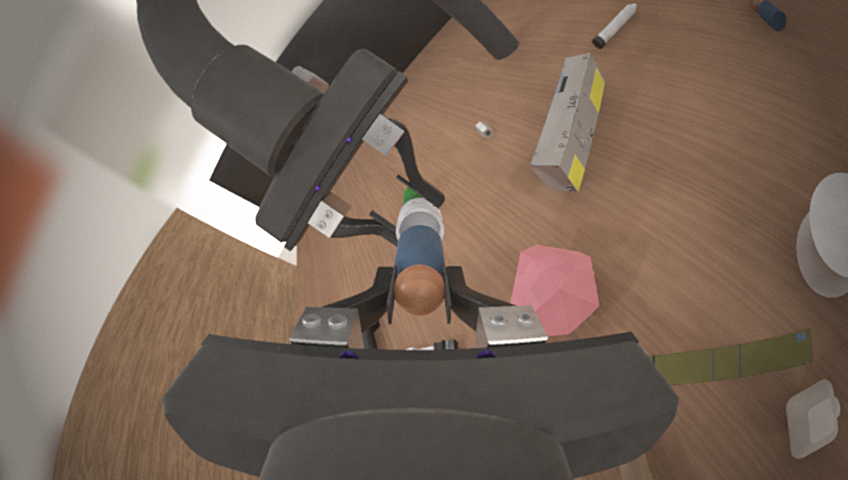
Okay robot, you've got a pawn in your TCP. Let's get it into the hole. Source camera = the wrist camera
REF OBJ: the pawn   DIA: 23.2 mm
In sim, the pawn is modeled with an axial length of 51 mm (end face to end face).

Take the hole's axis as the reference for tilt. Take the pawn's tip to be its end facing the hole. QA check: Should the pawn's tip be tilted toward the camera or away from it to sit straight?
The tip should be tilted 4° away from the camera.
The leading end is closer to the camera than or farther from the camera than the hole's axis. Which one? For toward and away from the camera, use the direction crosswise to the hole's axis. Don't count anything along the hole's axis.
Farther
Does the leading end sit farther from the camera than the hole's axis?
Yes
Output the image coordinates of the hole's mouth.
(419, 231)
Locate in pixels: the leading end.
(420, 245)
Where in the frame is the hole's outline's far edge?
(419, 250)
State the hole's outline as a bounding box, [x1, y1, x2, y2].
[399, 211, 440, 250]
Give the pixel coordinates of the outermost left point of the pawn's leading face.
(398, 244)
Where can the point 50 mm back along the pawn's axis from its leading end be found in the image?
(419, 303)
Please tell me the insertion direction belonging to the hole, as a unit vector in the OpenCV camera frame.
[0.00, -0.37, 0.93]
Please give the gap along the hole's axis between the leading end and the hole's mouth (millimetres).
15.2 mm
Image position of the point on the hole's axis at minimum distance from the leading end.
(419, 241)
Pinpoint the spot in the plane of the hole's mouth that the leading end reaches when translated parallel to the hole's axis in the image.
(420, 234)
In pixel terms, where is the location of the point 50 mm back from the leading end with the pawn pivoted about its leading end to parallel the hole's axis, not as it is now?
(419, 297)
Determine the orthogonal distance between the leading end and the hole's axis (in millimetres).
1.9 mm
